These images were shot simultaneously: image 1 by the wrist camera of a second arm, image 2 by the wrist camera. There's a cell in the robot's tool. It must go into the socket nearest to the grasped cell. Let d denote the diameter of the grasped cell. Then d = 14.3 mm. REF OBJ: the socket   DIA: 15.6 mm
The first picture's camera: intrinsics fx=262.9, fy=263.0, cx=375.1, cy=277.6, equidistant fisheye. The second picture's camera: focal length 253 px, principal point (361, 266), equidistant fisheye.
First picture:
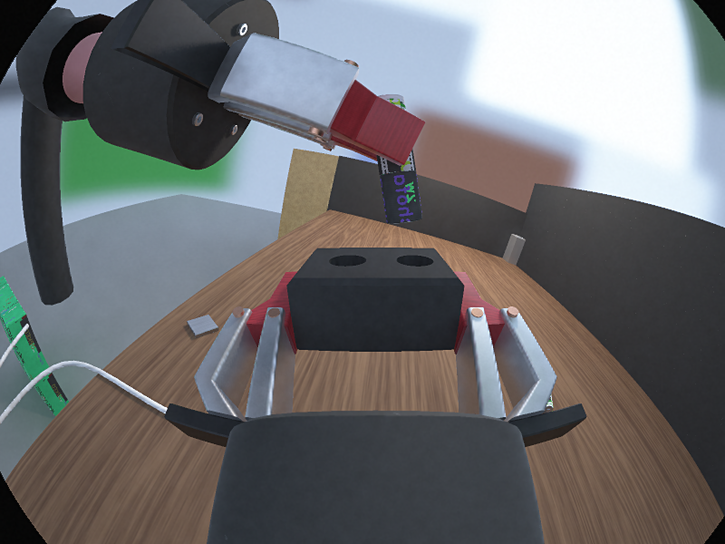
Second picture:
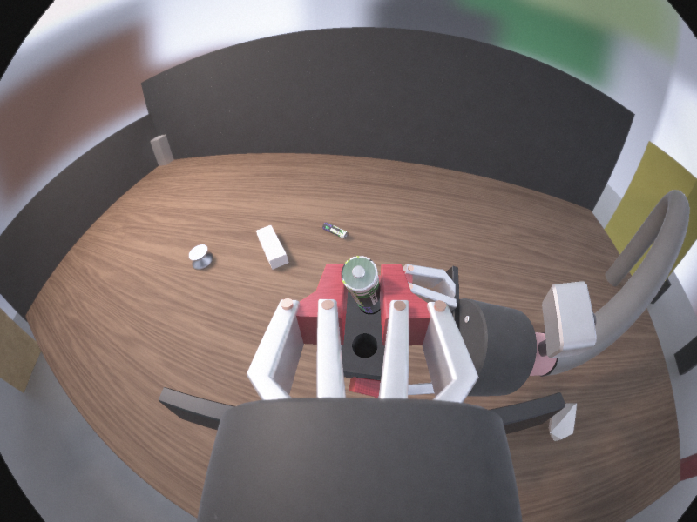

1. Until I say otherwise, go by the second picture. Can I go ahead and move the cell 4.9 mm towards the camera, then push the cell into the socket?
Not yet. That move goes the wrong way. Swing the cell's rear end 5 degrees right and 8 degrees away from the camera, pivoting on its leading end. Shift the cell 4.9 mm away from the camera. Then push it straight in.
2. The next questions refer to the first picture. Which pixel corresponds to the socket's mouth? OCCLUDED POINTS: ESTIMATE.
(414, 260)
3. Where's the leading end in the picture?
(404, 220)
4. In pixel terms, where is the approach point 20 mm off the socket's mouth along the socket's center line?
(416, 212)
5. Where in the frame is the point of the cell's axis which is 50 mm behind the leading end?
(385, 99)
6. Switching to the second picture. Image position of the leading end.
(370, 301)
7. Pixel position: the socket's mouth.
(370, 303)
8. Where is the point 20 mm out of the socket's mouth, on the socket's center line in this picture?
(370, 290)
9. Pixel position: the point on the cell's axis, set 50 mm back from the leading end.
(358, 272)
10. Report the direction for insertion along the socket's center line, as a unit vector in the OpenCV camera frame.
[0.04, 0.48, 0.88]
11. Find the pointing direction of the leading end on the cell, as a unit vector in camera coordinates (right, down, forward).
[0.12, 0.35, 0.93]
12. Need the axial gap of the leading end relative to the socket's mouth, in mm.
16.5 mm
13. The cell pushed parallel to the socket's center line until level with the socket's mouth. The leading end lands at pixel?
(370, 310)
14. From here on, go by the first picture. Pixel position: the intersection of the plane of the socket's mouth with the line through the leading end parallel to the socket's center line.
(403, 260)
